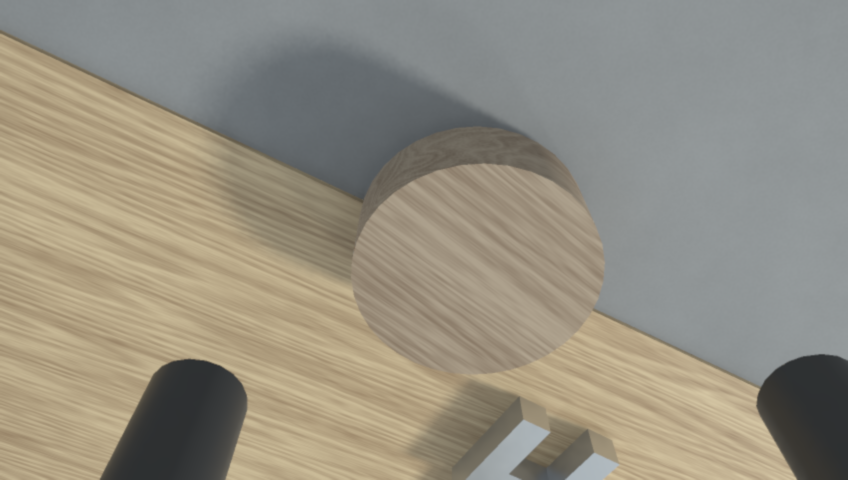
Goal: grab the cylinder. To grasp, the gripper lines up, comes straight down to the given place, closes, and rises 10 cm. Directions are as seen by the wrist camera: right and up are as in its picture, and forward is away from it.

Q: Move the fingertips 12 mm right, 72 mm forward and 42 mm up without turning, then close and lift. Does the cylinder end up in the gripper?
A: No.

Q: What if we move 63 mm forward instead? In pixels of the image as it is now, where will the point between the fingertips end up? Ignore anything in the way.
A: (470, 330)

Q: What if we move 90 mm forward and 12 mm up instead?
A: (463, 273)

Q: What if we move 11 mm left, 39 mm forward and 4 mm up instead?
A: (423, 327)

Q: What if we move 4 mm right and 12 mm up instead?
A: (531, 305)

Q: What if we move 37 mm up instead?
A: (501, 133)

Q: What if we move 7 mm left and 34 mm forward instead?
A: (444, 350)
